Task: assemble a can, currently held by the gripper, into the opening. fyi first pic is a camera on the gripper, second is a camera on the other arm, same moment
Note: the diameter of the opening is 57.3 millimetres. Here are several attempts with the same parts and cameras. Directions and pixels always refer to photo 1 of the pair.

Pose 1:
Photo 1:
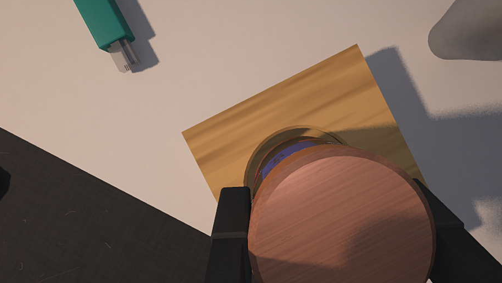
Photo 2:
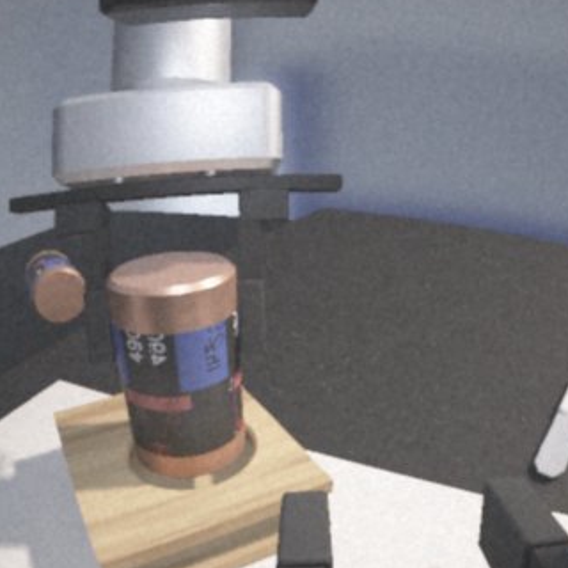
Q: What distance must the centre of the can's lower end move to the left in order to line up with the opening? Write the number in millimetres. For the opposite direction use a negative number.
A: 0
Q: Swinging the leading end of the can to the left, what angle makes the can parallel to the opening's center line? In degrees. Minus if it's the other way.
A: 0.0
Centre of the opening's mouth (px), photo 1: x=303, y=185
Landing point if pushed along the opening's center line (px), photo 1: x=303, y=185

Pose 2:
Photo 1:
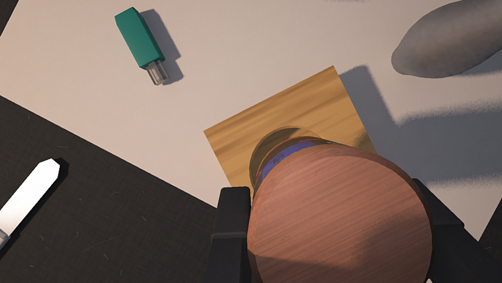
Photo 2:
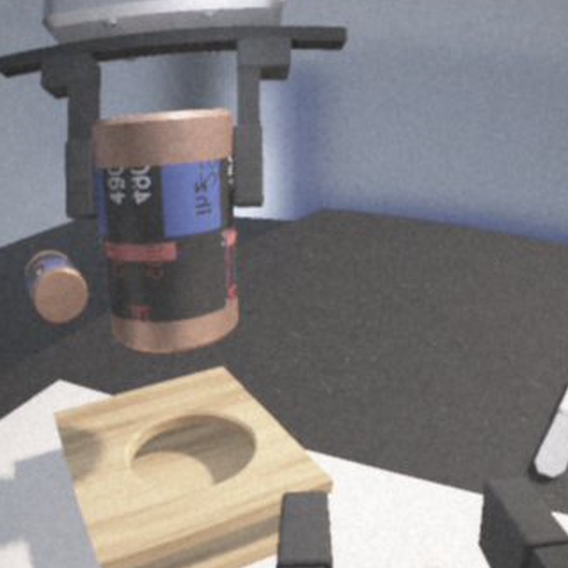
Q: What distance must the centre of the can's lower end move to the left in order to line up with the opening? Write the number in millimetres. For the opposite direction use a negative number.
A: 0
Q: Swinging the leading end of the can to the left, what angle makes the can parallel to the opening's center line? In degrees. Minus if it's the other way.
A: 0.3
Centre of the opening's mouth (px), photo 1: x=293, y=170
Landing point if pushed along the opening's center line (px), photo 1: x=293, y=169

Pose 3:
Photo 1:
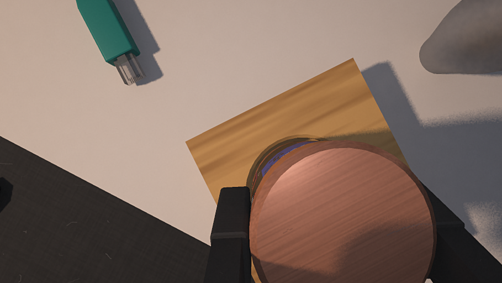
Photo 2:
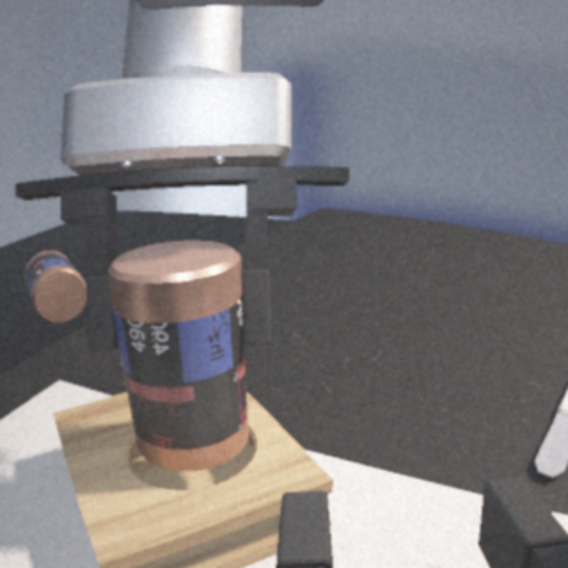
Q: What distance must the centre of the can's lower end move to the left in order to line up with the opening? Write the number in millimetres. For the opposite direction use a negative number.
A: -2
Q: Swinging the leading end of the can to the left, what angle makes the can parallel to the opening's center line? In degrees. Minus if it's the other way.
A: 0.0
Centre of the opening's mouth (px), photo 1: x=303, y=192
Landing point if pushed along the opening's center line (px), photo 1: x=299, y=189

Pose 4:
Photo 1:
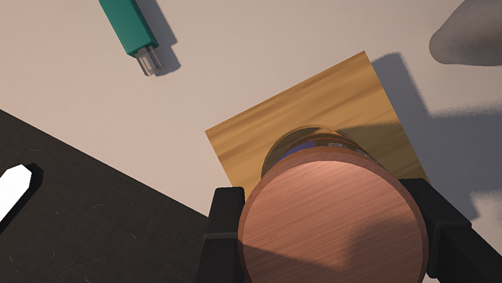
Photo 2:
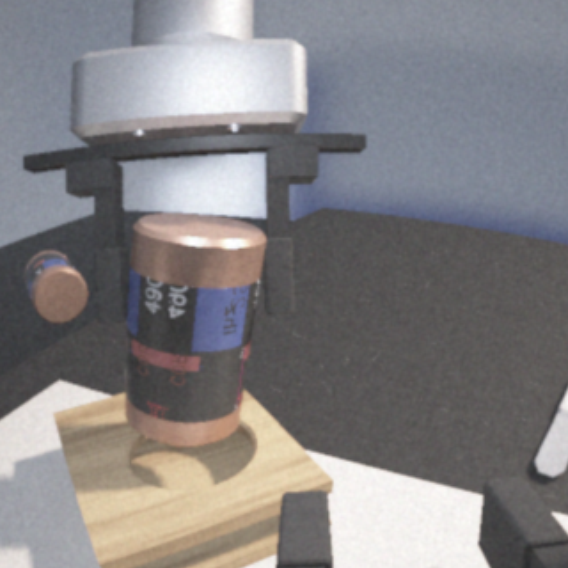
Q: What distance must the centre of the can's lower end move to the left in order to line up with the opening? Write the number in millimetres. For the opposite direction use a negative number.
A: 1
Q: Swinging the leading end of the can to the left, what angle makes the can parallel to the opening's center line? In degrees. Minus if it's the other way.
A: 9.8
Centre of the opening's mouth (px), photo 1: x=315, y=179
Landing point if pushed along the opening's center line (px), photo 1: x=318, y=176

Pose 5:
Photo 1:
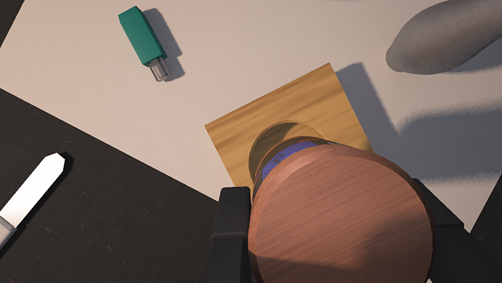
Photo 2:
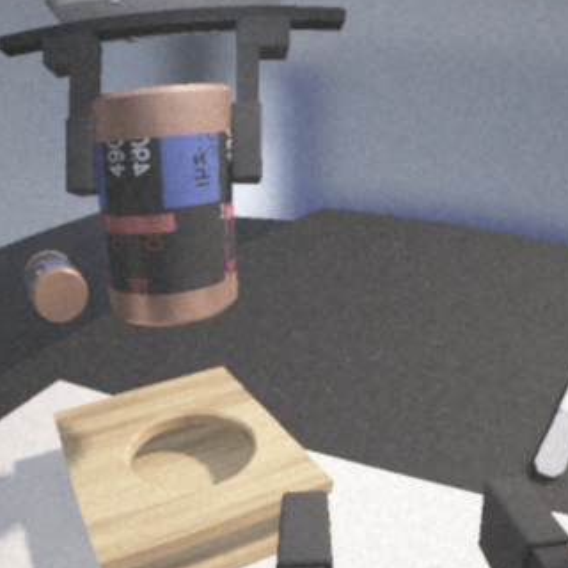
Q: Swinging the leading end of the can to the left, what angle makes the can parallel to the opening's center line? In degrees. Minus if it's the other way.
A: -0.1
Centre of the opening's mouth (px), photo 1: x=291, y=163
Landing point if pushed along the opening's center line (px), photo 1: x=291, y=167

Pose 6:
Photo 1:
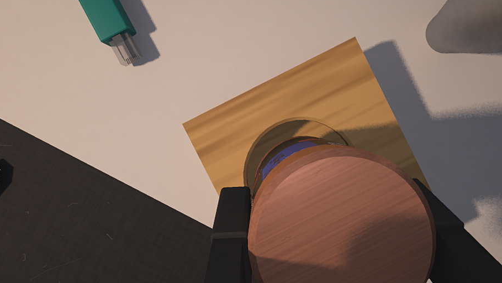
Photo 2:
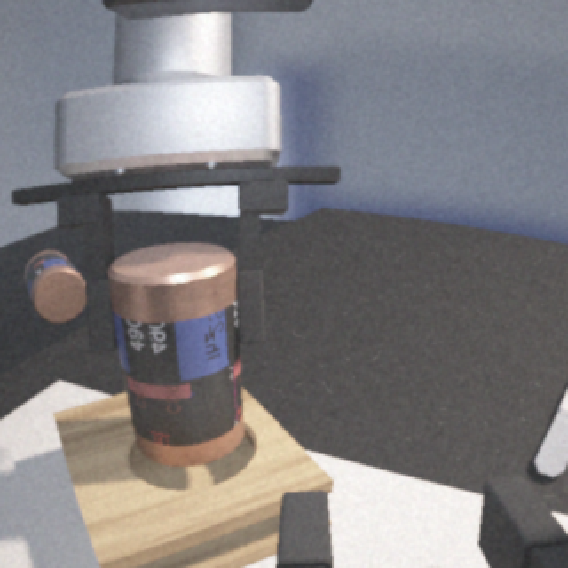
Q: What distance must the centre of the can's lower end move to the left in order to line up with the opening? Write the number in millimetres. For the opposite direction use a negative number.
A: 0
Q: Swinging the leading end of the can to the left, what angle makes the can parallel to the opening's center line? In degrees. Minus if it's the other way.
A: 0.0
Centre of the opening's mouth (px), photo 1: x=302, y=176
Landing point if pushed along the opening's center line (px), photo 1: x=303, y=183
